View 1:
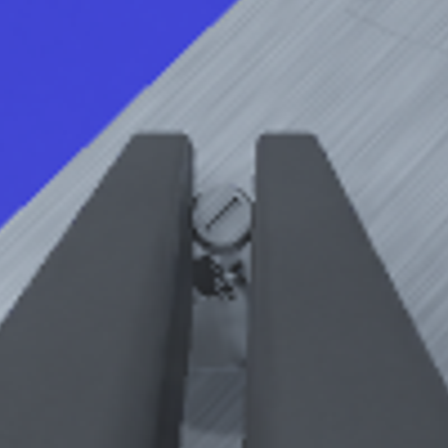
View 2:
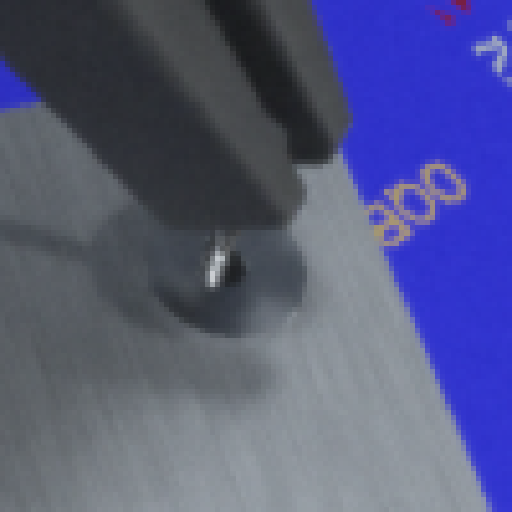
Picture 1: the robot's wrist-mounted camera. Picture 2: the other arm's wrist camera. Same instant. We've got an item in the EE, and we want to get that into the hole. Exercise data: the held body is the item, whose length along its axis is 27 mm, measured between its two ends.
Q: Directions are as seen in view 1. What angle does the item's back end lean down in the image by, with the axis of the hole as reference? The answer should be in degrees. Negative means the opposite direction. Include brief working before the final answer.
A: Bottom at (231, 285)
20 mm back along its center line: (224, 234)
If it were straight, that would be at (233, 241)
The difference has a component of 6.7 px up in the image
At about 11.2 px/mm, that's 6.7 / 11.2 = 0.6 mm
Its back end leans asin(0.6 / 20) = 2° that way, so its bottom points down in the image
So: -2

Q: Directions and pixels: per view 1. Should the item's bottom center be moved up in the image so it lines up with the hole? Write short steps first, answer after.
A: Bottom at (231, 285), hole at (212, 274)
Gap along the axis ≈ 0.2 mm
Pushed straight in, it lands at (231, 286)
Its miss has a component of 11.1 px down in the image
Scale that way ≈ 10.14 px/mm
Offset = 11.1 / 10.14 = 1.1 mm
So: yes
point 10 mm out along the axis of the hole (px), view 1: (213, 253)
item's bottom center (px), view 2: (210, 273)
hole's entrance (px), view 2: (226, 267)
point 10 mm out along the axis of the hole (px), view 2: (240, 217)
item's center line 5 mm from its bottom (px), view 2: (218, 248)
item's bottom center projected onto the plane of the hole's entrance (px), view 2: (209, 274)
